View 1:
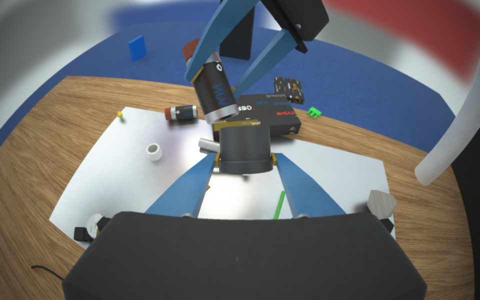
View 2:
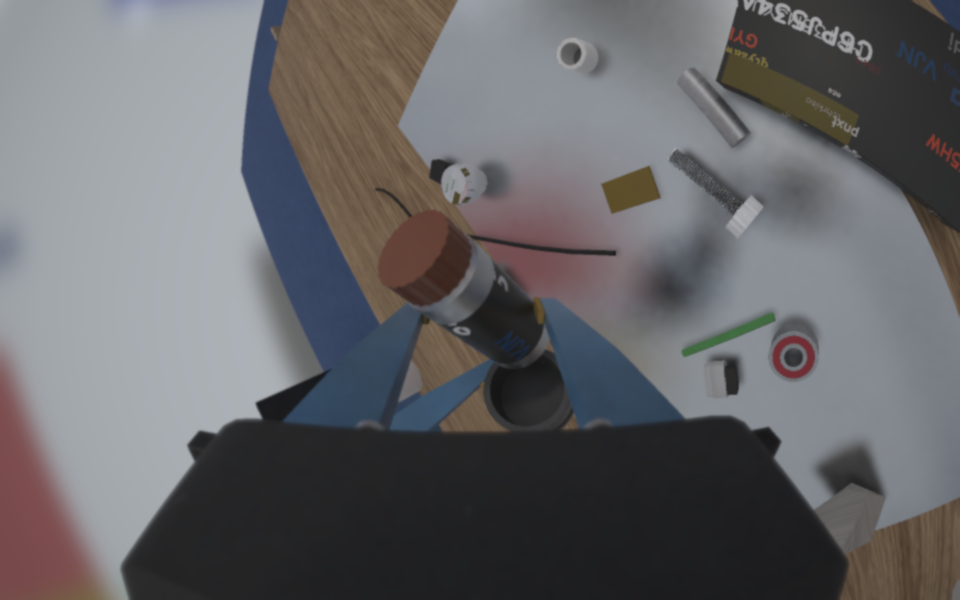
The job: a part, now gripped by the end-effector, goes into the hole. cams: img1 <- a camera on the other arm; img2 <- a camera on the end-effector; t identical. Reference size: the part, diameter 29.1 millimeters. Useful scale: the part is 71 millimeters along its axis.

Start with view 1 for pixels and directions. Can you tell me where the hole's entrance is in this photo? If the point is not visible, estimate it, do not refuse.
(244,128)
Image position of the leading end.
(223,119)
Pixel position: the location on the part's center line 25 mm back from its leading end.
(214,92)
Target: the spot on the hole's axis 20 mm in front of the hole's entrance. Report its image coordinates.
(243,102)
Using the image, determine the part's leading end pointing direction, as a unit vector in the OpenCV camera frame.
[0.33, 0.93, 0.17]
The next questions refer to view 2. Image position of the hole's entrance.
(526,388)
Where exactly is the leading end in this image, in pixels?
(520,338)
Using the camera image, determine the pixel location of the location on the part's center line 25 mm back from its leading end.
(490,312)
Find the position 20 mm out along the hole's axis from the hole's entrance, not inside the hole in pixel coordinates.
(518,381)
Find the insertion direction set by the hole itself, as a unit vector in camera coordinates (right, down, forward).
[0.26, 0.36, 0.90]
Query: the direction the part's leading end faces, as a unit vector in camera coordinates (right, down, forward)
[0.53, 0.45, 0.72]
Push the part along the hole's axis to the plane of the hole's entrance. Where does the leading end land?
(524,343)
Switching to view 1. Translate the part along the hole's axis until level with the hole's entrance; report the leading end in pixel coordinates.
(224,130)
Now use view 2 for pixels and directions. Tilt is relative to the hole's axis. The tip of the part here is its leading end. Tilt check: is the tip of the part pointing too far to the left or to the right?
right
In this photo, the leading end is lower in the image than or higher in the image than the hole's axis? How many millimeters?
20 mm higher
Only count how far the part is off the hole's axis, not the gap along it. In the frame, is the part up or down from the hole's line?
It's up from the line in the frame.
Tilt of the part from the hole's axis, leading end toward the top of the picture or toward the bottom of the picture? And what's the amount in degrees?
9° down
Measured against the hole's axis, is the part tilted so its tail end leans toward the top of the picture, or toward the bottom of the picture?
Up
